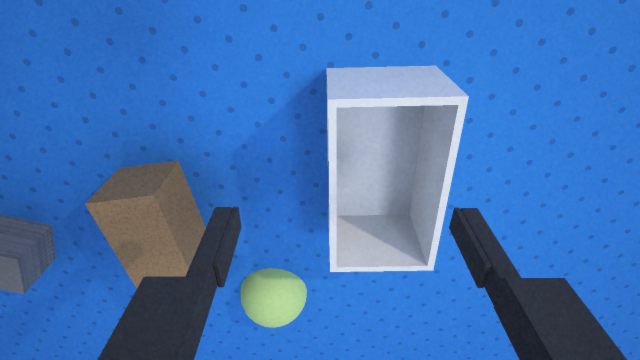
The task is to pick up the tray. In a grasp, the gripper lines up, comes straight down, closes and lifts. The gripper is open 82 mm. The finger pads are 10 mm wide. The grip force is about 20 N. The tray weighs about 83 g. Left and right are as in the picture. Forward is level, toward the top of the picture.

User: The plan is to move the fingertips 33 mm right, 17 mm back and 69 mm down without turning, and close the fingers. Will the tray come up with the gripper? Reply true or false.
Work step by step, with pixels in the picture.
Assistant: Open fingertips: (323, 167) and (465, 167)
Their height above the table: 35 mm
Way in: clear.
The fingers overlap it by 20 mm from their tips.
Width at the pads: 64 mm
Once gripped, the pads press on it head-on.
Weight: about 83 g
Center of mass: (380, 167), 8 mm horizontally from the middle of where it's gripped
The pads can hold that.
Answer: true
